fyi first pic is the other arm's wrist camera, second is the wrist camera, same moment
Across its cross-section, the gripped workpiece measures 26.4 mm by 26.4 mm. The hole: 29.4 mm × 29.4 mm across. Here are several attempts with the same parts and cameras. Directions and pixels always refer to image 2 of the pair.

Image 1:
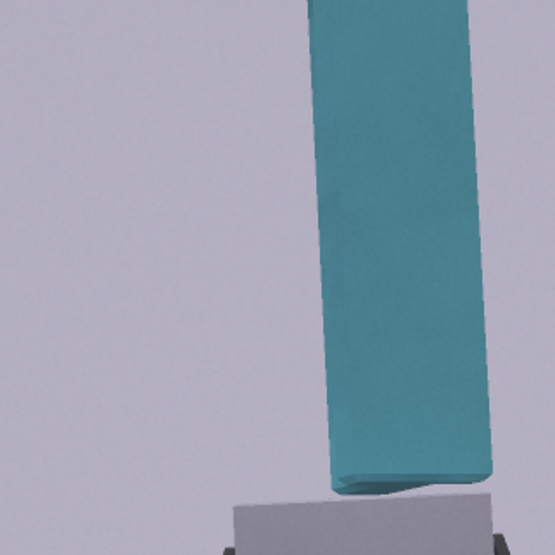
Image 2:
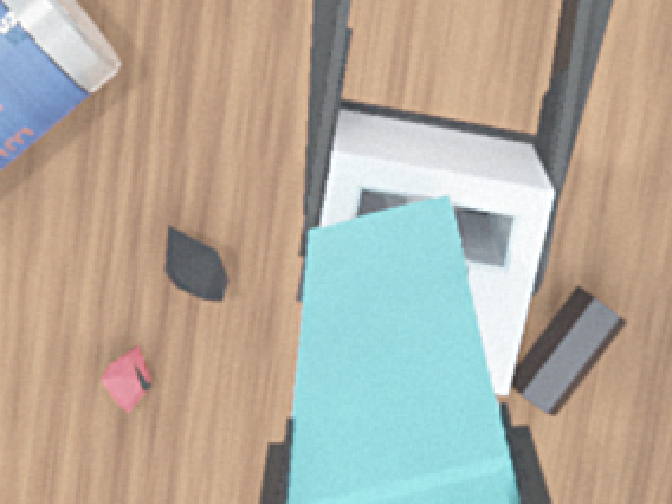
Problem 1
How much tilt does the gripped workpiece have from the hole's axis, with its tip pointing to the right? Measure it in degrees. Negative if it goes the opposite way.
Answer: 0

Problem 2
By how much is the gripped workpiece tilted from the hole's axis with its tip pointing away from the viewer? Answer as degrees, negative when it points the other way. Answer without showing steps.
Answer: 0

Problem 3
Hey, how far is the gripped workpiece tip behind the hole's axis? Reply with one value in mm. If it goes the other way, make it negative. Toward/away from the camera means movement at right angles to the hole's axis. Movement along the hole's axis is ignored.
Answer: -1.8

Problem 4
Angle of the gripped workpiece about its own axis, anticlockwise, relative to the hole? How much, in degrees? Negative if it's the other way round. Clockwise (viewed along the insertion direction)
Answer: 25
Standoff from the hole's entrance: 2.9 mm

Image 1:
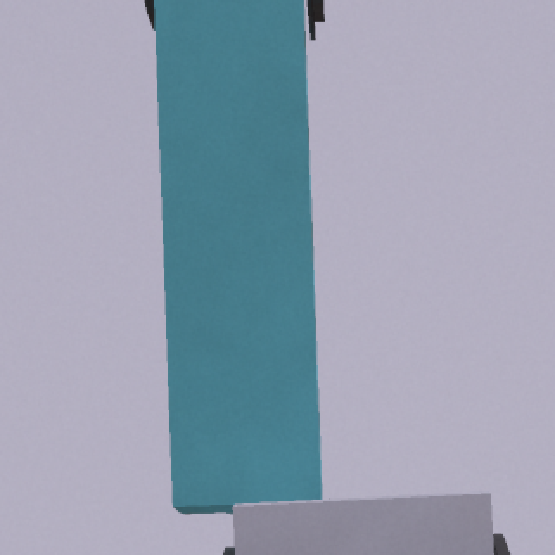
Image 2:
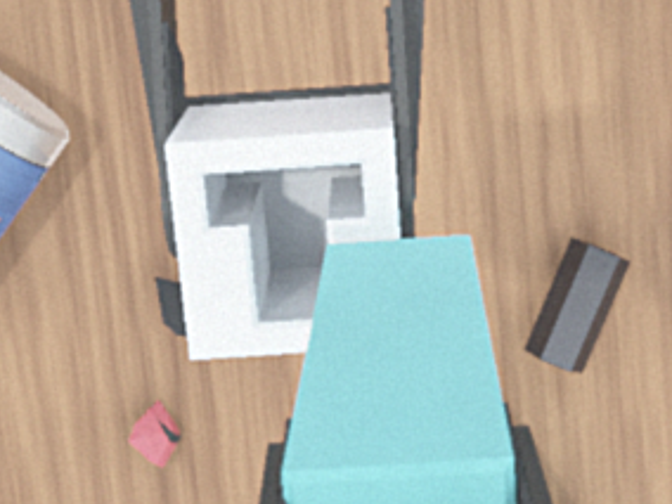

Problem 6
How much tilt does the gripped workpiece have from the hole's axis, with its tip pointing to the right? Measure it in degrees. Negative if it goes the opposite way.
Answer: 1

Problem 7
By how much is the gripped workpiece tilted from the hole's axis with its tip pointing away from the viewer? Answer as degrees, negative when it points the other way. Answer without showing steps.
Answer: 2

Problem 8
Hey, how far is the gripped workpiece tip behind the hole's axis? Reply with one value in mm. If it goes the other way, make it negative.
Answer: 9.9

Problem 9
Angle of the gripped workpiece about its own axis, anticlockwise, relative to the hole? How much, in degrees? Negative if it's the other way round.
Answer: 0
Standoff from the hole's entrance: 0.7 mm

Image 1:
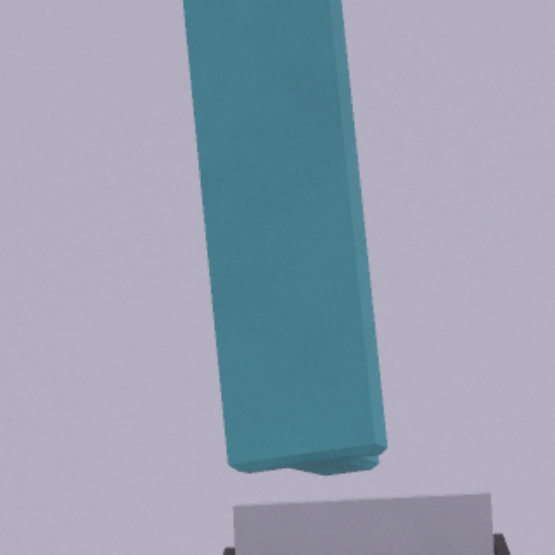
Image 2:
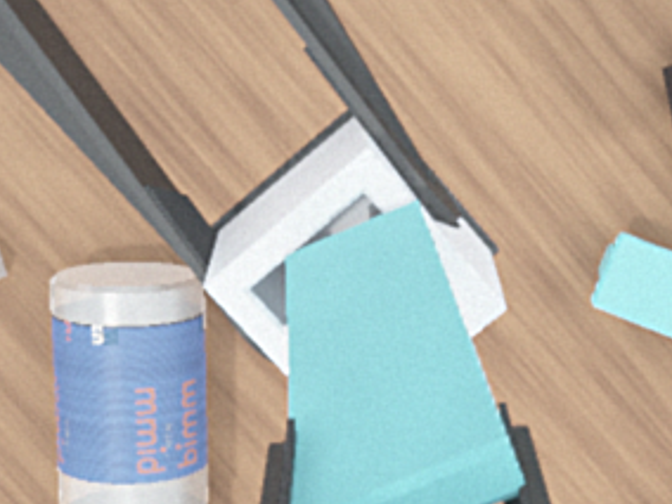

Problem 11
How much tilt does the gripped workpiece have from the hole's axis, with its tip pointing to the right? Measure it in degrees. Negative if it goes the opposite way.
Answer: -3

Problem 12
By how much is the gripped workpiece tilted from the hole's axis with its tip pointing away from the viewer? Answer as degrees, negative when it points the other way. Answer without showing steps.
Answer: 1

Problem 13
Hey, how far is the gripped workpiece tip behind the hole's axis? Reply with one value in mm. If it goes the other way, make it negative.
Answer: -4.1

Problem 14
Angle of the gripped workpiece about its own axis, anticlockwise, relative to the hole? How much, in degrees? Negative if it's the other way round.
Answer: -18
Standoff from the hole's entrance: 7.2 mm
